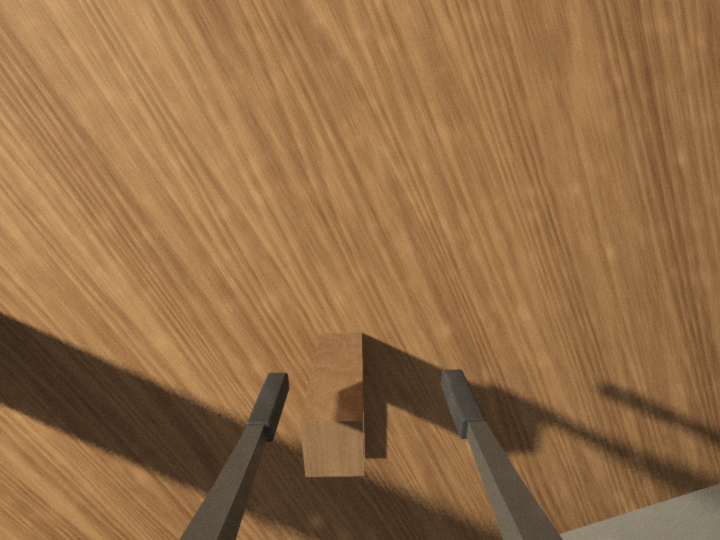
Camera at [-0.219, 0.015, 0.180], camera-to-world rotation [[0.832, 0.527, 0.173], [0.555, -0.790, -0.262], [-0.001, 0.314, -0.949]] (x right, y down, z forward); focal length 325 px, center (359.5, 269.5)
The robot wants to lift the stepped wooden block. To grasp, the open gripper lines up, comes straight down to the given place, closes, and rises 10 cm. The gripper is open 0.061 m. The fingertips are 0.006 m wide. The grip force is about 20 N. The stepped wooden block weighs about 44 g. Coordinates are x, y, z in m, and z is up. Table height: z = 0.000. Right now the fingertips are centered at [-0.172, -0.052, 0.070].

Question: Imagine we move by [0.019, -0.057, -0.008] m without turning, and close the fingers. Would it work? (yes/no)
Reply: no

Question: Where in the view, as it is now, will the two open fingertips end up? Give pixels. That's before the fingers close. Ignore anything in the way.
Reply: [268, 472] and [396, 470]
